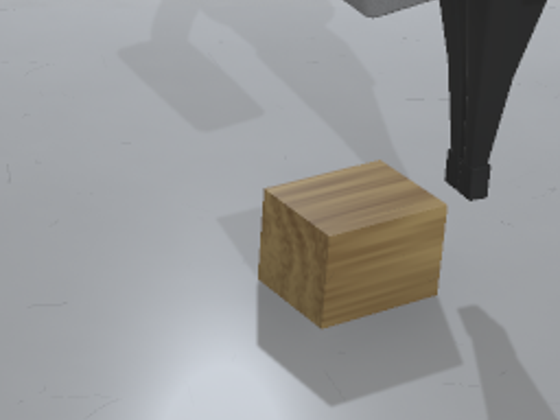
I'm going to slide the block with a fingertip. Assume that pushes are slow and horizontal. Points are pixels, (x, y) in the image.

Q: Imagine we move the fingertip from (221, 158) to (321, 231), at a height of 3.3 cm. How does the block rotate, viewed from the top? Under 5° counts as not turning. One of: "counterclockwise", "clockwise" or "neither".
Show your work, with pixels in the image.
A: In the image, it goes mostly right.
The center of mass is at (351, 242). Projected to the push's height, it's at (354, 210).
The push's line passes below the center of mass.
Pushing right, below the center of mass, turns it counterclockwise.
Answer: counterclockwise
